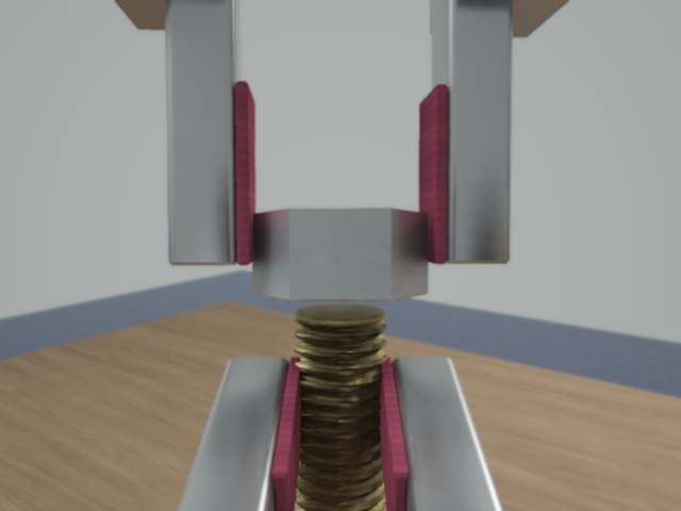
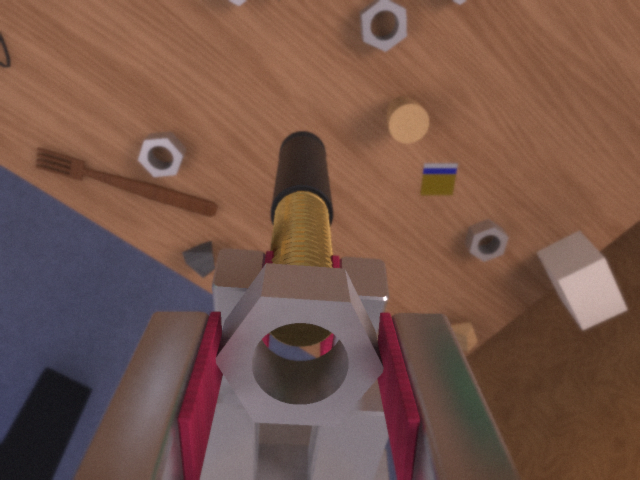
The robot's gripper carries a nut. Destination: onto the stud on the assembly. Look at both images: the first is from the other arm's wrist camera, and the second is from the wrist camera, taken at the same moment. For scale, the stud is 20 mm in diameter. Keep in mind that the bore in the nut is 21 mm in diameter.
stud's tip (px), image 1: (340, 310)
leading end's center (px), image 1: (340, 294)
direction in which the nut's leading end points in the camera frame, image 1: [0.00, 1.00, 0.01]
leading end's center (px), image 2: (300, 324)
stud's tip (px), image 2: (300, 316)
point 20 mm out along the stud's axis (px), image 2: (300, 367)
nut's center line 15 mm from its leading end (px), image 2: (300, 359)
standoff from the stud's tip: 0.003 m
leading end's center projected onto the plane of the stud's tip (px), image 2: (300, 317)
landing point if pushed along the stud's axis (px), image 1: (340, 310)
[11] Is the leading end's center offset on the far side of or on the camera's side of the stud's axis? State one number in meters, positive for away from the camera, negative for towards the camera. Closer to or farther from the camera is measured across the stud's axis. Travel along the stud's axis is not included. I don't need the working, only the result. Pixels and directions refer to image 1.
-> 0.000
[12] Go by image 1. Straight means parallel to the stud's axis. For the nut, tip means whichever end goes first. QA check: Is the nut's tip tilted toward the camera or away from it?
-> The tip is tilted 3° toward the camera.
